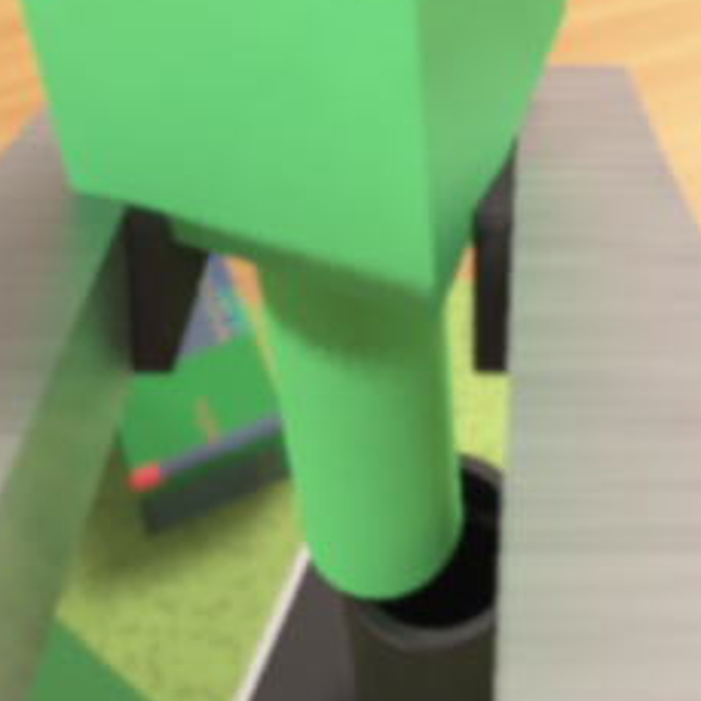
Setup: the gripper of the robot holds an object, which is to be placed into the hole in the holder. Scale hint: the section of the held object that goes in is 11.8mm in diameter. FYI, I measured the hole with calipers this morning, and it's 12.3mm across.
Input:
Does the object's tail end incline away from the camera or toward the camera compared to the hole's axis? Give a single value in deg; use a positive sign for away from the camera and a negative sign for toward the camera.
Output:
0.3
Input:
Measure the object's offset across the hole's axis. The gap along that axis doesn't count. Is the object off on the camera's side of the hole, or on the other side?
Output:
the other side
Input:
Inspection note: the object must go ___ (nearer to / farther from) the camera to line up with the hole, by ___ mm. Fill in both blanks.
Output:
Nearer to, 2.7 mm
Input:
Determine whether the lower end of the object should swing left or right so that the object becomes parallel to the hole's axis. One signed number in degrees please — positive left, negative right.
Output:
-0.1
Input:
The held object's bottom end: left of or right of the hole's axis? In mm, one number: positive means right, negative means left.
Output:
-3.9
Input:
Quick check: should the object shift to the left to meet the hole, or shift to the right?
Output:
It should shift to the right.
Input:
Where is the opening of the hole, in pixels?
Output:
x=437, y=545
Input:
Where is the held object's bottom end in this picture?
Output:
x=381, y=517
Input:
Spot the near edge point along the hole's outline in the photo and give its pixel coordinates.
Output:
x=447, y=630
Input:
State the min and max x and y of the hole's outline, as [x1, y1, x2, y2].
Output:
[354, 464, 520, 631]
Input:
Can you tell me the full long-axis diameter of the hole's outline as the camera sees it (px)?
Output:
170
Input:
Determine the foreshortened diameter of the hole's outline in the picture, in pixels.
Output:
162
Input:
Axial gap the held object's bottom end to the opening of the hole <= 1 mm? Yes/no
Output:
yes
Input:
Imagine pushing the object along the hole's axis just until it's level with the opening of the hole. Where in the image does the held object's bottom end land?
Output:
x=381, y=518
